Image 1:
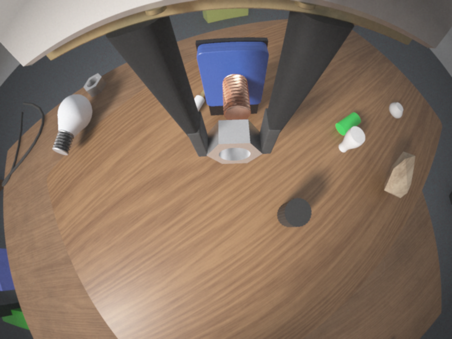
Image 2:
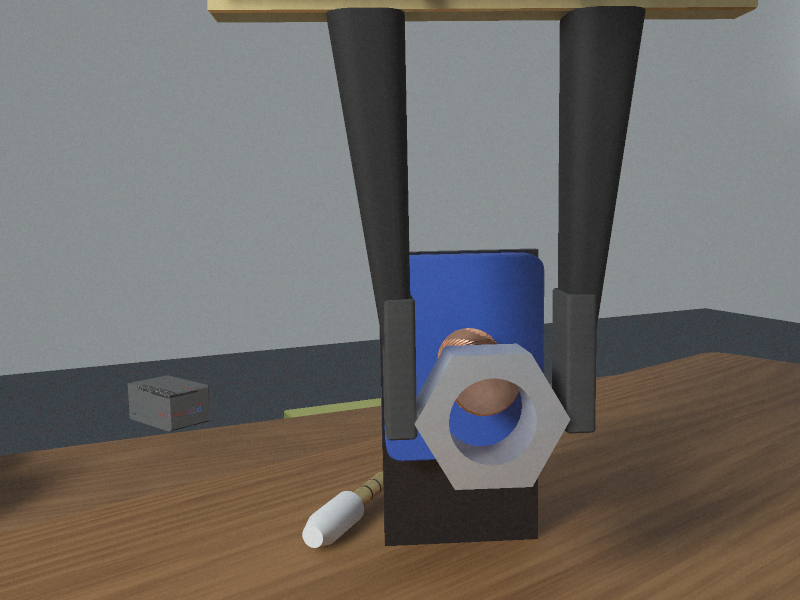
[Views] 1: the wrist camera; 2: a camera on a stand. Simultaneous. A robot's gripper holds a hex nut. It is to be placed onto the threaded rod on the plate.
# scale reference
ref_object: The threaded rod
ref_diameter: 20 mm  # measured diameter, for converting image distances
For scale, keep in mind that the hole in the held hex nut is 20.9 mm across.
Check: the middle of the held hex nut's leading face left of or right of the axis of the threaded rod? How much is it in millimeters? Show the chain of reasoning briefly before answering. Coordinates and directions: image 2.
Leading end at (481, 406), threaded rod at (485, 382)
Gap along the axis ≈ 12.2 mm
Pushed straight on, it lands at (474, 394)
Its miss has a component of 11.4 px left
Scale that way ≈ 3.65 px/mm
Offset = 11.4 / 3.65 = 3.1 mm
=> 3.1 mm left

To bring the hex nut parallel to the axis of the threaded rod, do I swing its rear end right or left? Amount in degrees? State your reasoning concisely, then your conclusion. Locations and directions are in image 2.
Leading end at (481, 406)
10 mm back along its center line: (488, 415)
If it were straight, that would be at (488, 416)
The difference has a component of 0.5 px left
At about 4.06 px/mm, that's 0.5 / 4.06 = 0.1 mm
Its rear end leans asin(0.1 / 10) = 1° that way, so its leading end points right
=> 1° right

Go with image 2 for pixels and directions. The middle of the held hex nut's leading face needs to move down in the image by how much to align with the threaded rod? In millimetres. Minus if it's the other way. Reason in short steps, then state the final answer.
Leading end at (481, 406), threaded rod at (485, 382)
Gap along the axis ≈ 12.2 mm
Pushed straight on, it lands at (474, 394)
Its miss has a component of 12.5 px down in the image
Scale that way ≈ 3.6 px/mm
Offset = 12.5 / 3.6 = 3.5 mm
=> -3.5

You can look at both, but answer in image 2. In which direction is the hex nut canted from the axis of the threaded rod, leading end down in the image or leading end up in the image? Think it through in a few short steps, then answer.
Leading end at (481, 406)
10 mm back along its center line: (488, 415)
If it were straight, that would be at (488, 416)
The difference has a component of 1.6 px up in the image
At about 3.98 px/mm, that's 1.6 / 3.98 = 0.4 mm
Its rear end leans asin(0.4 / 10) = 2° that way, so its leading end points down in the image
=> Down
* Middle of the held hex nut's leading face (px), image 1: (233, 132)
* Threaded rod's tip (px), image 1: (237, 114)
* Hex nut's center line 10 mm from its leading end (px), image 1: (234, 145)
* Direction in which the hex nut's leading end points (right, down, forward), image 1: [-0.02, -0.94, 0.33]
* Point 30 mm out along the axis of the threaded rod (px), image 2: (507, 411)
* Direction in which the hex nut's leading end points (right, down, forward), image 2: [-0.05, -0.09, 0.99]
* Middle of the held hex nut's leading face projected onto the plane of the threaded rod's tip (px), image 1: (232, 117)

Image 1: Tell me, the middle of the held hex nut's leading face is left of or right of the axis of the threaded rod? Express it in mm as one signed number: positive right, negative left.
-3.3

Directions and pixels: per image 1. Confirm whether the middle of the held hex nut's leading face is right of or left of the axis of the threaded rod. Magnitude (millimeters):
3.3 mm left

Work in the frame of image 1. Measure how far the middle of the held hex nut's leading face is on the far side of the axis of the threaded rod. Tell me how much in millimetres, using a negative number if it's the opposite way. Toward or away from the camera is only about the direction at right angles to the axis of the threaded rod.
3.3

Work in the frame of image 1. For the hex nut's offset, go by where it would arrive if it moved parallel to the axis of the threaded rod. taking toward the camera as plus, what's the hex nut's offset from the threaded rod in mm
-3.3 mm

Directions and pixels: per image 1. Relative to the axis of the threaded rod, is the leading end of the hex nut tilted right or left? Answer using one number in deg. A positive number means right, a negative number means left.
1
